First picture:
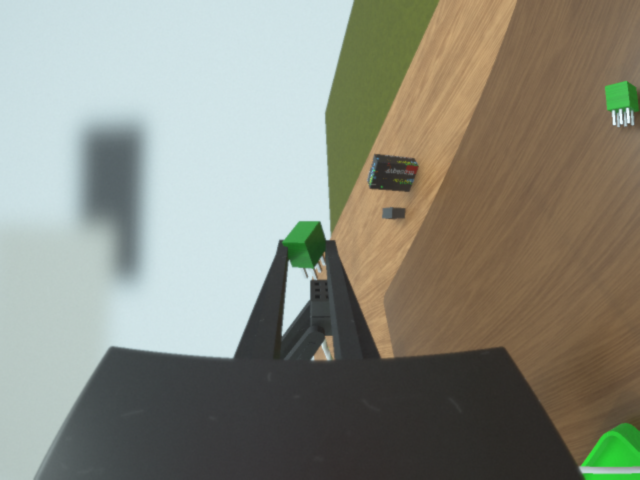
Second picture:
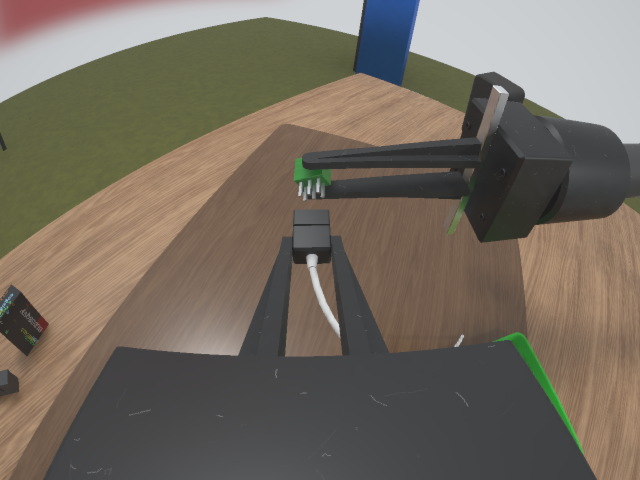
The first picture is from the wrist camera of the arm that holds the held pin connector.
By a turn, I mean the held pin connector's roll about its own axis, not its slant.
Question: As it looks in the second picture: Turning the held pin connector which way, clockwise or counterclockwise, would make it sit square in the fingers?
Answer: clockwise

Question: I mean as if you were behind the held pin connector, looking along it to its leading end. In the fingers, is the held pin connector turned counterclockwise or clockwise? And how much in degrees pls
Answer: clockwise, 26°

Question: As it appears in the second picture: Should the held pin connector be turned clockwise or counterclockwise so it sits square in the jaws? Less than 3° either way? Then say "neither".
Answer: clockwise
